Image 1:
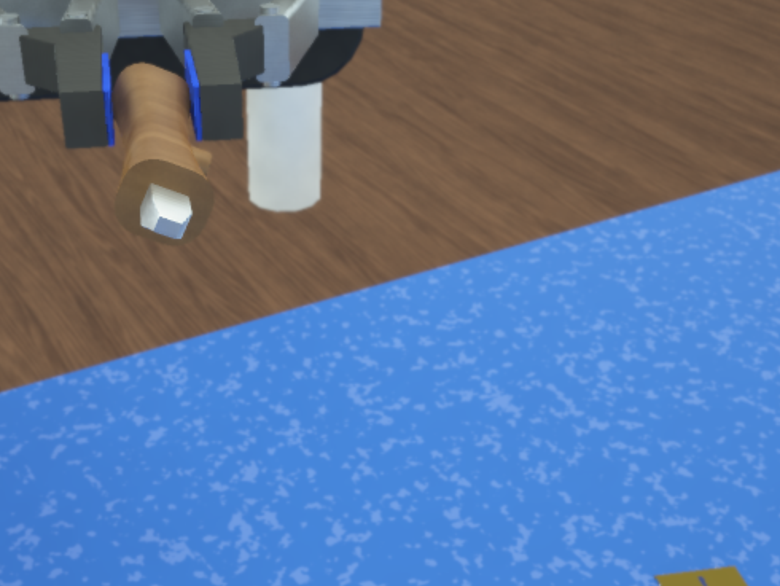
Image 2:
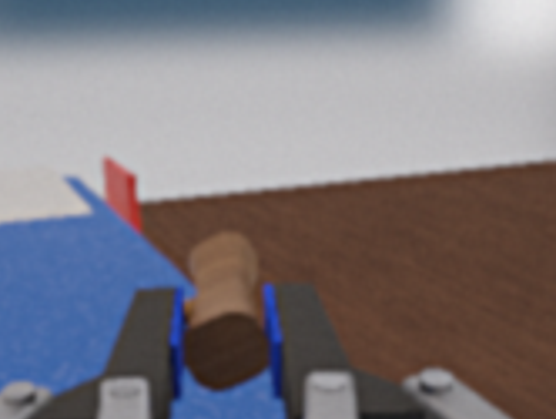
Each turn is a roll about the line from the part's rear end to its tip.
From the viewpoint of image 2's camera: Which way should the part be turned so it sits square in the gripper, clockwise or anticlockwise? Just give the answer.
Clockwise

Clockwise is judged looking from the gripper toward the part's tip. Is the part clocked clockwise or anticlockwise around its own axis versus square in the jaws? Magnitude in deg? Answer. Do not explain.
Anticlockwise, 25.3°
